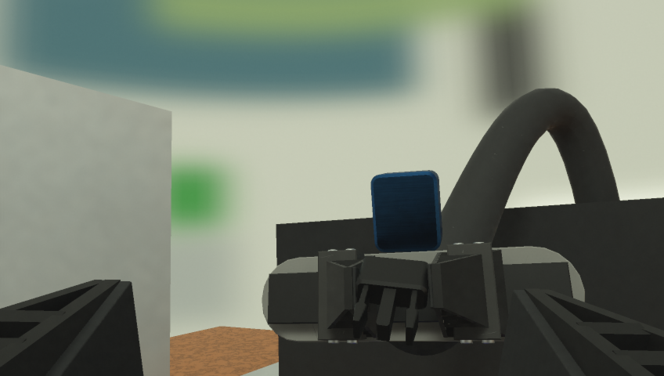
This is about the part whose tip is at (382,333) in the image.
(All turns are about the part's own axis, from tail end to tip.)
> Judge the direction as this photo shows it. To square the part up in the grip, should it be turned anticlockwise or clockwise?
anticlockwise
